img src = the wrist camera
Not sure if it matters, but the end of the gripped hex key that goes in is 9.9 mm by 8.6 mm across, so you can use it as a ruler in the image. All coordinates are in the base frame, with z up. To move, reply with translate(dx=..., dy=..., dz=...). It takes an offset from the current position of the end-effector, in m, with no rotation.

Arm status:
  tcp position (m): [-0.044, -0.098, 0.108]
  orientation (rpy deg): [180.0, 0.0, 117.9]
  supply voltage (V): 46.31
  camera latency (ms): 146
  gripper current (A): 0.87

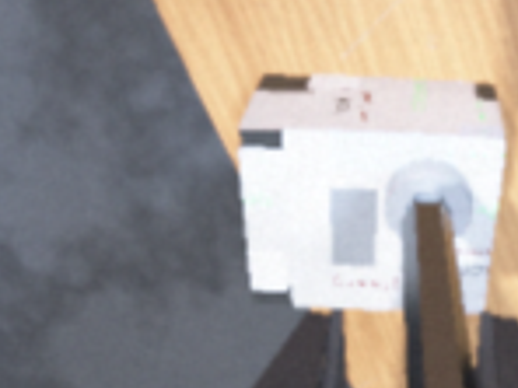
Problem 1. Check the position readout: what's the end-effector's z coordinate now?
0.108
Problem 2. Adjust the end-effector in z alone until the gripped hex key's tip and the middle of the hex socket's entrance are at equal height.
translate(dx=0.000, dy=0.000, dz=-0.024)
